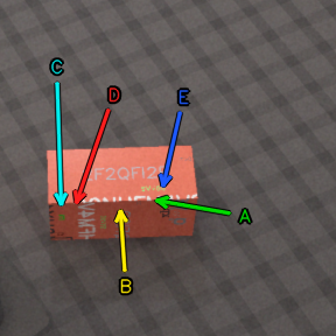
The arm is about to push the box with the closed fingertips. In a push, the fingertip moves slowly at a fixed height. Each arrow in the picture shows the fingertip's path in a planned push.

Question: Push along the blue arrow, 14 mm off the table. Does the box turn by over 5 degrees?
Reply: Yes.
